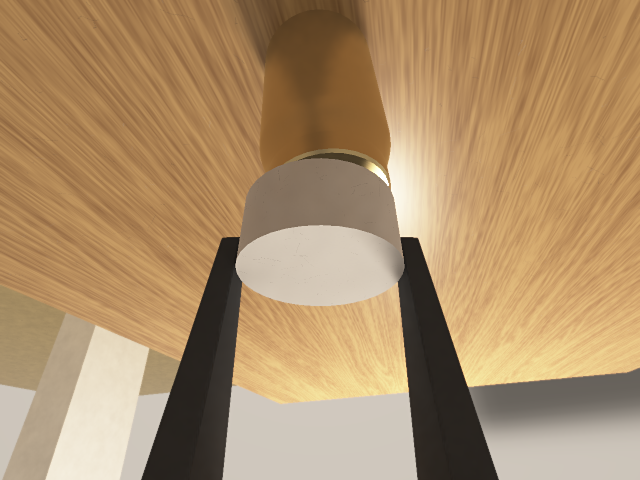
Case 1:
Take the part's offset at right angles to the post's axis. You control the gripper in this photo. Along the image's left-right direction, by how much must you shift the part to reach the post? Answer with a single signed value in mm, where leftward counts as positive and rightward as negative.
-4.0 mm
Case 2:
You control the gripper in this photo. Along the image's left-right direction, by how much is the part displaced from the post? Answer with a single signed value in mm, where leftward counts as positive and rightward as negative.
+4.0 mm
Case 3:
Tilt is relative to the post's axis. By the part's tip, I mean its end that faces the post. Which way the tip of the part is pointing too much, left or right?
It points too much to the right.
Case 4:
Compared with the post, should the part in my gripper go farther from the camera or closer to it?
It should go farther from the camera.
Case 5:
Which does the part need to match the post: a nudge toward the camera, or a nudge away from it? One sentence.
It needs a nudge away from the camera.
